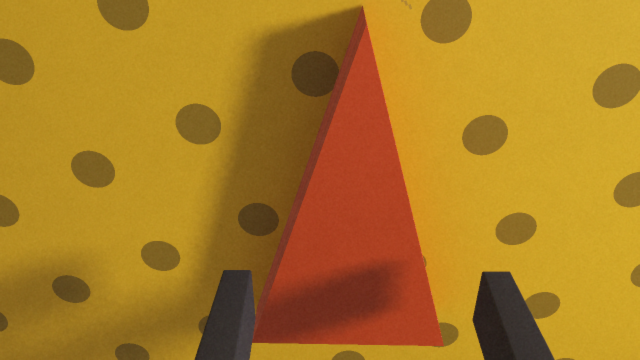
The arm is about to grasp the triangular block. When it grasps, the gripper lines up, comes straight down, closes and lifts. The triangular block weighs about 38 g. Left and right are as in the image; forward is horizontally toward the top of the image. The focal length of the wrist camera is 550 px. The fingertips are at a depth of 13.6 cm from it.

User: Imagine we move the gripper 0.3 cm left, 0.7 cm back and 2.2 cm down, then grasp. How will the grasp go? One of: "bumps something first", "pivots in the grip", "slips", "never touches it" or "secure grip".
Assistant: secure grip

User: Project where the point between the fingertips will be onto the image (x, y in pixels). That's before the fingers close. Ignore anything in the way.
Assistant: [349, 261]

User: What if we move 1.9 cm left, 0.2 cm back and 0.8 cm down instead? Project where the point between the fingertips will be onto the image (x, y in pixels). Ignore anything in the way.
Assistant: [291, 281]

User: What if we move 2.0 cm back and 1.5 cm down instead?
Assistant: [358, 310]
